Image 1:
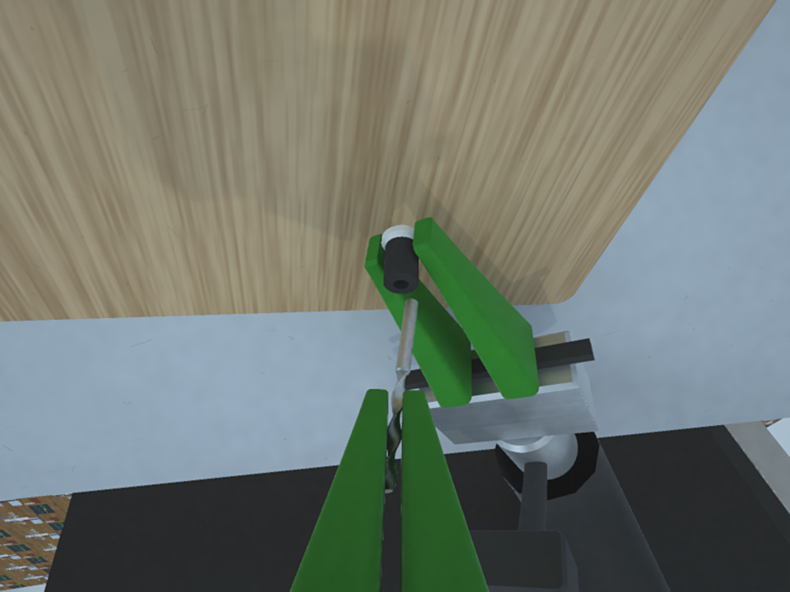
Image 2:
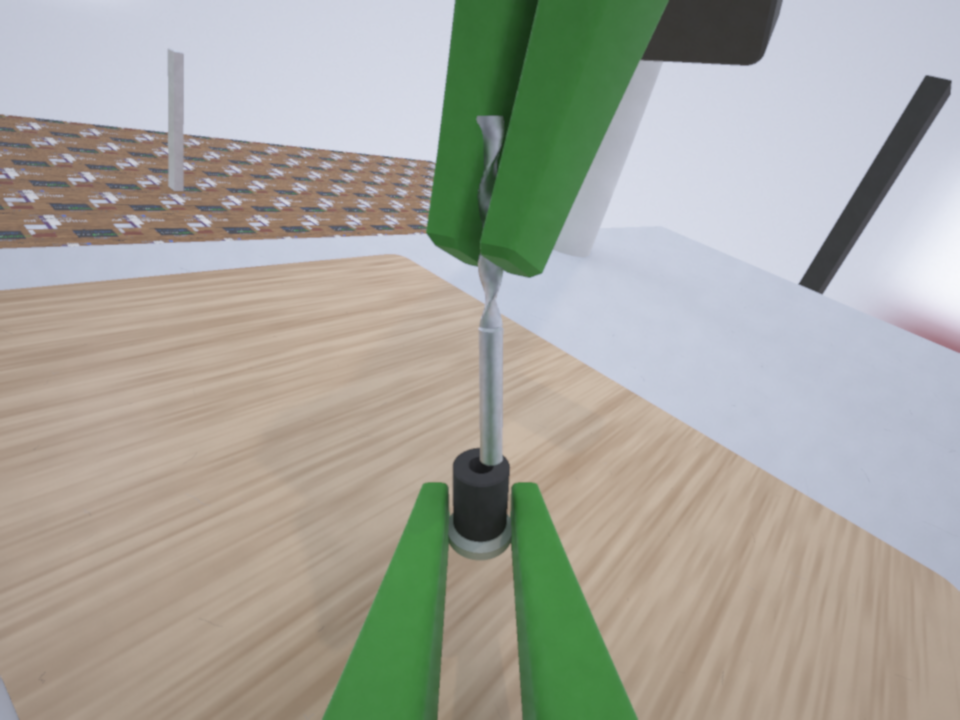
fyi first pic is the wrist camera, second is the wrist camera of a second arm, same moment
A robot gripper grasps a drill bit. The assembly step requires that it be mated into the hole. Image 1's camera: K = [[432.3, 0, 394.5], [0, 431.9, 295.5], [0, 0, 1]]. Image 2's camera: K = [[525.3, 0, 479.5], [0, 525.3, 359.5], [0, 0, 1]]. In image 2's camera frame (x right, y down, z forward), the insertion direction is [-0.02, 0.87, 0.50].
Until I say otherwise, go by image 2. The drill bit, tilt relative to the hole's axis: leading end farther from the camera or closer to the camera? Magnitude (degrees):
Closer, 9 degrees
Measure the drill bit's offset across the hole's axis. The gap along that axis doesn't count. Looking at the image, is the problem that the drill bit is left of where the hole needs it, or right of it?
It's right of it.
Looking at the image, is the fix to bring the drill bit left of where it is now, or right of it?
The fix is to bring it left.
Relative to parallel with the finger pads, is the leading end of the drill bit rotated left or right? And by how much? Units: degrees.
Right, 6 degrees
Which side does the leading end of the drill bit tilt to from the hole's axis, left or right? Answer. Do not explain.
Right
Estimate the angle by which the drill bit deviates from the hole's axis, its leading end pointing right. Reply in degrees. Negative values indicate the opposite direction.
2
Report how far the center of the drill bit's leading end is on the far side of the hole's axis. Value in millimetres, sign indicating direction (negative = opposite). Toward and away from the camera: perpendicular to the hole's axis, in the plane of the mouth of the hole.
-4.7
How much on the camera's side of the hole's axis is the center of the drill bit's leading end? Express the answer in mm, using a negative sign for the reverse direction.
4.7
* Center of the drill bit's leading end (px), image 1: (411,301)
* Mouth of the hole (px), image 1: (401,284)
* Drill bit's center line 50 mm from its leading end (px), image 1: (394,431)
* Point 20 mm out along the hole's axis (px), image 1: (400,332)
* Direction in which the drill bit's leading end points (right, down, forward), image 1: [0.13, -0.75, 0.65]
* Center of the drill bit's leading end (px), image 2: (491,460)
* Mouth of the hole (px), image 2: (481,465)
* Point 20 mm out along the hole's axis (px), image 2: (483,391)
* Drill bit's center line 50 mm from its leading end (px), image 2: (490,220)
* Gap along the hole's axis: 5.5 mm
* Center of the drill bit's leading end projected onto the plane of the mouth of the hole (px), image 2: (490,479)
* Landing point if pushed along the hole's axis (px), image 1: (411,289)
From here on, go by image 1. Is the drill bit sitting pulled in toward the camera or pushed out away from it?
Pushed out away from the camera, 3.3 mm.
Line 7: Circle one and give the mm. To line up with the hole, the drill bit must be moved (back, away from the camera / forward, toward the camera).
Forward, toward the camera, 3.3 mm
